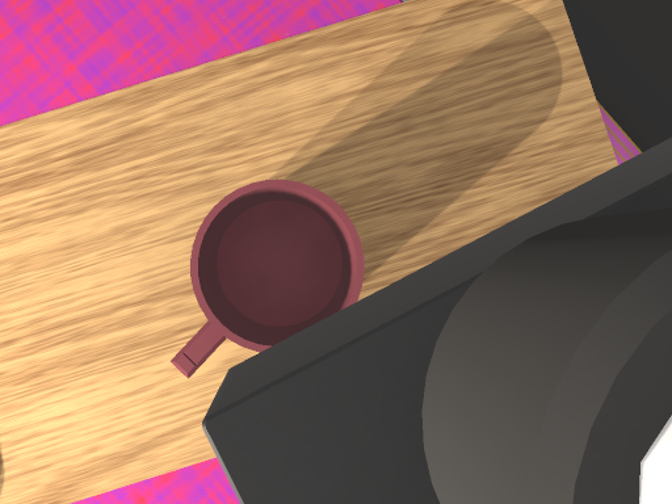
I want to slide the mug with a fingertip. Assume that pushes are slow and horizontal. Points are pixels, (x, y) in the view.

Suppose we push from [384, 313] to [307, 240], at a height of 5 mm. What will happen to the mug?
It slides, and turns counterclockwise by about 25° (seen from above).
